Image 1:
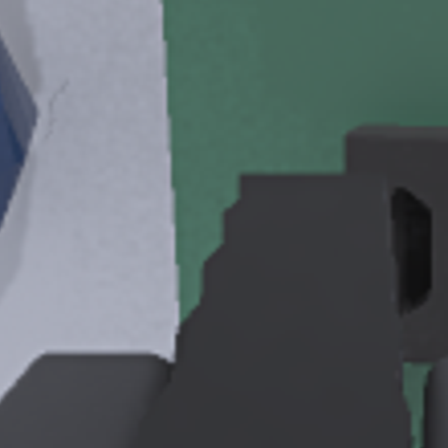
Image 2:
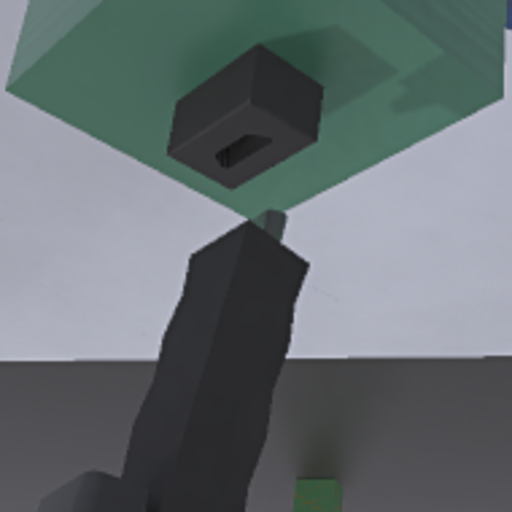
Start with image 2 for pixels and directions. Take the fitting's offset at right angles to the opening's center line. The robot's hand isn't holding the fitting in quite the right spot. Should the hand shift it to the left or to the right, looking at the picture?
It should shift it to the left.
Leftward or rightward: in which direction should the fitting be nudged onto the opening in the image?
Leftward
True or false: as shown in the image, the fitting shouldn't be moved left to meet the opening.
False
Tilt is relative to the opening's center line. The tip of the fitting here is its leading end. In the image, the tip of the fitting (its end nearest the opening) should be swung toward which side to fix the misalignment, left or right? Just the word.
left
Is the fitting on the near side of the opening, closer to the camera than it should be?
No
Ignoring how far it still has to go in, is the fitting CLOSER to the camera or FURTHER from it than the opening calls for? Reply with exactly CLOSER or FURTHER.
FURTHER
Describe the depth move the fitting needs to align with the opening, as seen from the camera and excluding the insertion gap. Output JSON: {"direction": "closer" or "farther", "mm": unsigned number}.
{"direction": "closer", "mm": 6.3}
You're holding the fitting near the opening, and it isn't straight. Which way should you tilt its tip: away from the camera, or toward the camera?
toward
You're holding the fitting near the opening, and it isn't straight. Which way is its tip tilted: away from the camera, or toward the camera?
away
